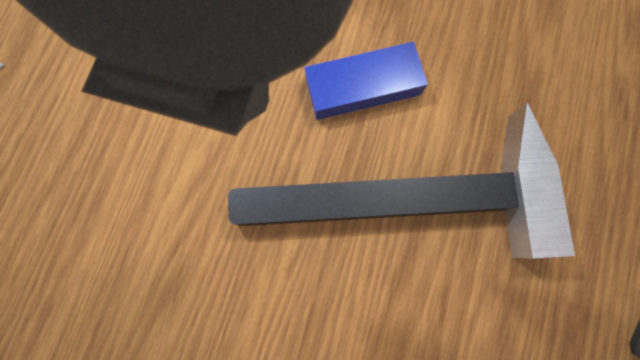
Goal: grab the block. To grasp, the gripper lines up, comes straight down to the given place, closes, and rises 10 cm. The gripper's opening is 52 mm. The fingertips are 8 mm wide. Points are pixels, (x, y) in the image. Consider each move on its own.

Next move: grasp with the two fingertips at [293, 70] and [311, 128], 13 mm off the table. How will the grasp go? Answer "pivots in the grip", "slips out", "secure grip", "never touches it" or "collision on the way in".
never touches it

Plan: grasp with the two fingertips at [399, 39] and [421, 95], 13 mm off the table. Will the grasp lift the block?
Yes.

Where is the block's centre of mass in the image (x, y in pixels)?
[364, 81]

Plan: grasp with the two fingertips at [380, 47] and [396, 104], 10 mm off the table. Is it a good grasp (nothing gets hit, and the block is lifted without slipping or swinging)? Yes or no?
Yes

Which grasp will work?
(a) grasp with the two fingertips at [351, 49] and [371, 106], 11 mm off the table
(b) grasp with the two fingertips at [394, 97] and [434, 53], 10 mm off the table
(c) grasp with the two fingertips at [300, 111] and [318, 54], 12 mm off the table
(a)

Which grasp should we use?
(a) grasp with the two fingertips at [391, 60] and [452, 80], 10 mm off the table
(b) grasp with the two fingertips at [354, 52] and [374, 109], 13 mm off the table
(b)
